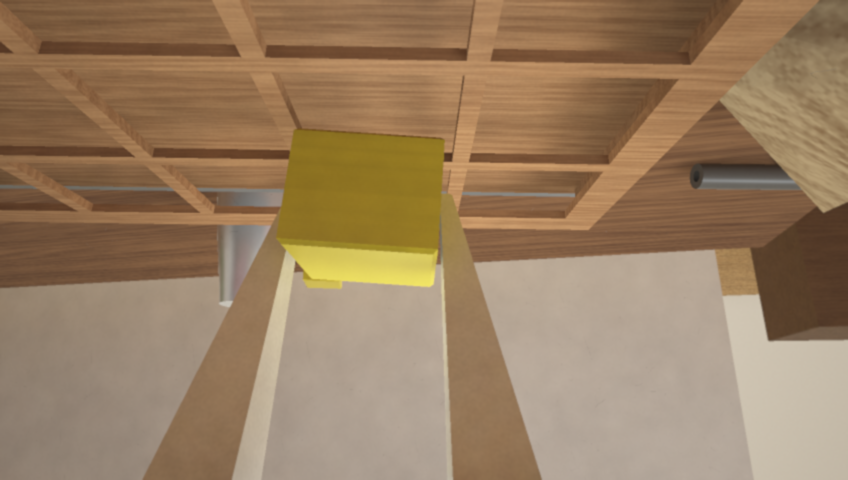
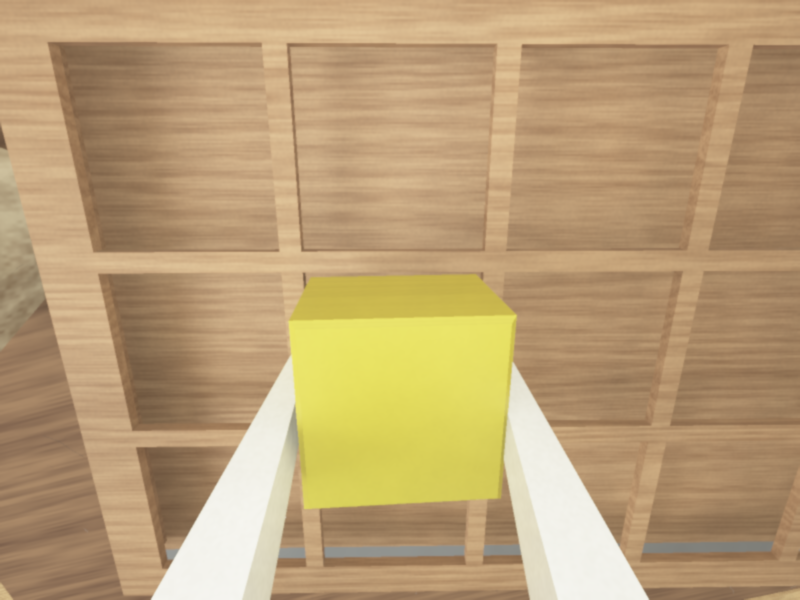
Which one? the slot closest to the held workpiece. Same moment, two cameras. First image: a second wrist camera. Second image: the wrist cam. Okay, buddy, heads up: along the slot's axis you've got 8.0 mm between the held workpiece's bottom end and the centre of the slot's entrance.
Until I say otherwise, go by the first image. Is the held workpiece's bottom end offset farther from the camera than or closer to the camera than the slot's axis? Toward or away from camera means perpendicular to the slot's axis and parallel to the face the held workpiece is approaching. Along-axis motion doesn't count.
Farther

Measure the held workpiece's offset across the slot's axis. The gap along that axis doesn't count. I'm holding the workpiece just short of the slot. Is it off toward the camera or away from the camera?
It's off away from the camera.

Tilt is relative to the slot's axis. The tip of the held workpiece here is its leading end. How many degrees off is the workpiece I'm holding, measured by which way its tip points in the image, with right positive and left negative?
3°

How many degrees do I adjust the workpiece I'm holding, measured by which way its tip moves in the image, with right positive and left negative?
-3°
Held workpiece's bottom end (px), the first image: [375, 164]
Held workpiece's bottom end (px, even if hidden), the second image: [394, 349]
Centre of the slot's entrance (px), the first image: [376, 124]
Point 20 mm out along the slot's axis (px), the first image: [372, 203]
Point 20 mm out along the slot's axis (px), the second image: [394, 401]
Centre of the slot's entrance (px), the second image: [393, 355]
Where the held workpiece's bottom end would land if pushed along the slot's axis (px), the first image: [377, 134]
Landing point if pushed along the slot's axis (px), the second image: [394, 334]
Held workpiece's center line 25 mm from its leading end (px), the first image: [364, 265]
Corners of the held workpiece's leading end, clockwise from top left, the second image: [316, 280], [470, 277], [463, 410], [324, 416]

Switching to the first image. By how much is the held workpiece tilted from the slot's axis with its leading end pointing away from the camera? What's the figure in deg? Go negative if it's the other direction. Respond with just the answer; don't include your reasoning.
0
